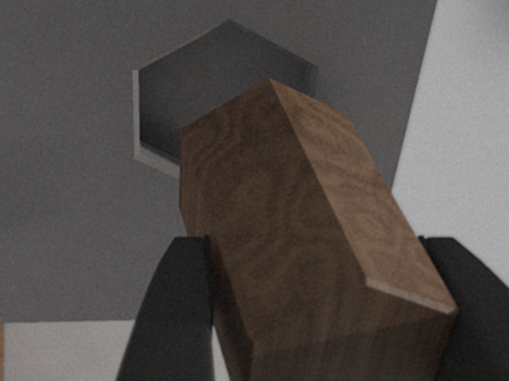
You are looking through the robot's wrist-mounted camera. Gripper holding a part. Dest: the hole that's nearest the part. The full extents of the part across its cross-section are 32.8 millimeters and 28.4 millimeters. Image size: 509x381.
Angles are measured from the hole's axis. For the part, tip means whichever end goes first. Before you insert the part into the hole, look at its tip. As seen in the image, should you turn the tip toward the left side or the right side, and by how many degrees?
The right side, 8 degrees

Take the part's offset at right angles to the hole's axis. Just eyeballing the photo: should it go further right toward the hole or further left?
It should go further left.

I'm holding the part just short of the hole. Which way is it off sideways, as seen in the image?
Right.

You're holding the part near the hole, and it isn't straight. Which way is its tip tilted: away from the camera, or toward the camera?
toward

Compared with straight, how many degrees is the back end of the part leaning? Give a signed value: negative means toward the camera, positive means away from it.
+2°

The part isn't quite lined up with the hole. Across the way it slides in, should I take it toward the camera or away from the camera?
toward

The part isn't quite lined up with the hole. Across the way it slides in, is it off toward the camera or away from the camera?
away
